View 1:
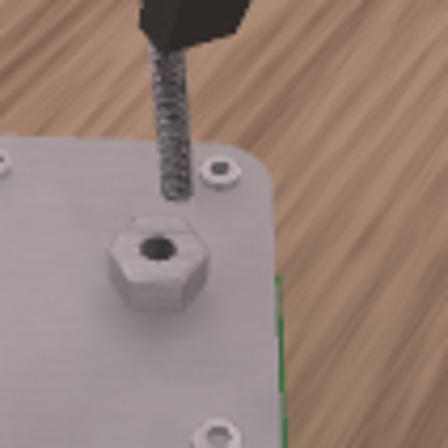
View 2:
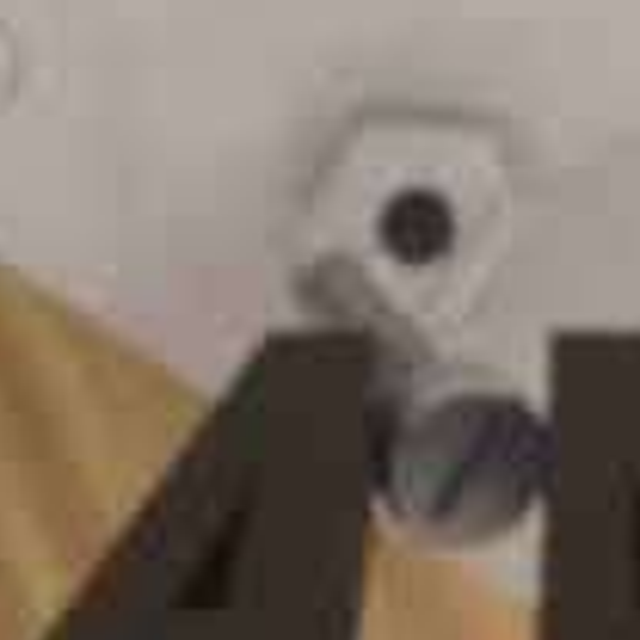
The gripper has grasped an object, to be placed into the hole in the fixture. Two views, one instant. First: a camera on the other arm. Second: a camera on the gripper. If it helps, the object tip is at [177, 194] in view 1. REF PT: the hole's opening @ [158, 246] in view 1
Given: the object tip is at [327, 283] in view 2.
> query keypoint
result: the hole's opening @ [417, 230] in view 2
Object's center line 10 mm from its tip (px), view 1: [170, 96]
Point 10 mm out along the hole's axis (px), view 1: [159, 168]
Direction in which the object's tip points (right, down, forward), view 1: [0.10, 0.83, 0.55]
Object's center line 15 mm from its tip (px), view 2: [415, 399]
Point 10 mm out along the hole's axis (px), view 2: [435, 297]
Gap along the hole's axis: 11 mm
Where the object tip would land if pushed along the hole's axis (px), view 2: [316, 212]
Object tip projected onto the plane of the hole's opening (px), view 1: [175, 277]

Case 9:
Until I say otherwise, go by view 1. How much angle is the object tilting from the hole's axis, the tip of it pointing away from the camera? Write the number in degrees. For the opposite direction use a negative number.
-8

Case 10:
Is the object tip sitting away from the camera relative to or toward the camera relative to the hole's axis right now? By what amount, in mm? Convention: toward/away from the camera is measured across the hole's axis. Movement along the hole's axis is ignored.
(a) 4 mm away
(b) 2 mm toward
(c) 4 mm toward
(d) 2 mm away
c

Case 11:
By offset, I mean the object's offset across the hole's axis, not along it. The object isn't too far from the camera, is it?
No, it isn't.

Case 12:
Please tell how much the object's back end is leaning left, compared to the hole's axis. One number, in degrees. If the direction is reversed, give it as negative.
5

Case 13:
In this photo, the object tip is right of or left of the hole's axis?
Right

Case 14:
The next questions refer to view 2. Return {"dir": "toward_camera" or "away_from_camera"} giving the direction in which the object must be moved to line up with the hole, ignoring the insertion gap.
{"dir": "away_from_camera"}

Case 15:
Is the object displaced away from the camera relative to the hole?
No
